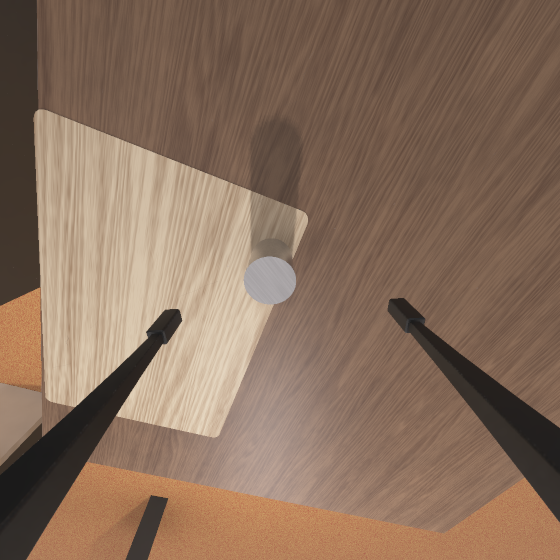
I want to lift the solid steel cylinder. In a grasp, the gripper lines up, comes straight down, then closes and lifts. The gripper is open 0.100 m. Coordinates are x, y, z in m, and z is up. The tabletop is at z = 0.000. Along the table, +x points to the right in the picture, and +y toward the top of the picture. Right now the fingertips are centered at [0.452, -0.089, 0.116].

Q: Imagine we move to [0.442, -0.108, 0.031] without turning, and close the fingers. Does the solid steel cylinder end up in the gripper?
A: Yes.

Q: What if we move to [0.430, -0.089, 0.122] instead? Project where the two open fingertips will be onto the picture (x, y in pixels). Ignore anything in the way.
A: [129, 322] and [346, 312]

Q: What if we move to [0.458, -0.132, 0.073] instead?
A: [221, 332] and [359, 326]
